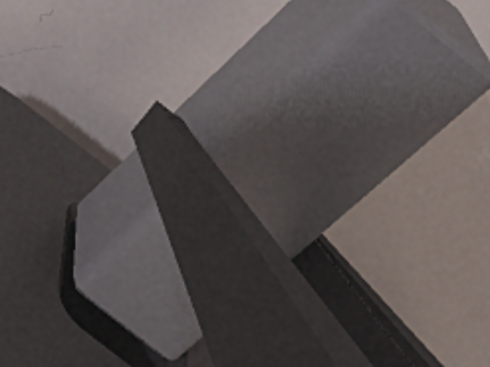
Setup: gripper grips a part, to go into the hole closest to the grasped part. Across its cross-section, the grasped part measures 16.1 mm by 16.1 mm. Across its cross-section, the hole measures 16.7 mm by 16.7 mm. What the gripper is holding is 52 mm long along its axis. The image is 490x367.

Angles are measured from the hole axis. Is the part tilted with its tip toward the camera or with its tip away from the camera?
It's tilted 3° with its tip toward the camera.
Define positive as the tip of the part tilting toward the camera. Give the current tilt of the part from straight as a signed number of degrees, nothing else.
3
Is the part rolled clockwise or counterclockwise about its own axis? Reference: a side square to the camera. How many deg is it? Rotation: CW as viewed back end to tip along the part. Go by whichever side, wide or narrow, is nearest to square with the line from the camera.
counterclockwise, 28 deg
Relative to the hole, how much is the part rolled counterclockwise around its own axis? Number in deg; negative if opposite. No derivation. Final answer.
-1
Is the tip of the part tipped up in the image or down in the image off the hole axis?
down
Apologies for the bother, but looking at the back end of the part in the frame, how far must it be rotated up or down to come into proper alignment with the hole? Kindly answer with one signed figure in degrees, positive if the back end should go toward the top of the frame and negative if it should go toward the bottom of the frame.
-2°
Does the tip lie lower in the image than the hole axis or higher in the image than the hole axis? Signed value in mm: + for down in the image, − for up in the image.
-1
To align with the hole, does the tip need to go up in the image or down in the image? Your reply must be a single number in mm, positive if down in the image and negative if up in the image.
+1
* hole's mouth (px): [125, 294]
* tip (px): [120, 281]
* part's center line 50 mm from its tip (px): [413, 14]
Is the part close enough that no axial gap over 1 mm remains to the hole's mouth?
yes
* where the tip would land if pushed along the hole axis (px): [117, 284]
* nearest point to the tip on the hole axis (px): [128, 291]
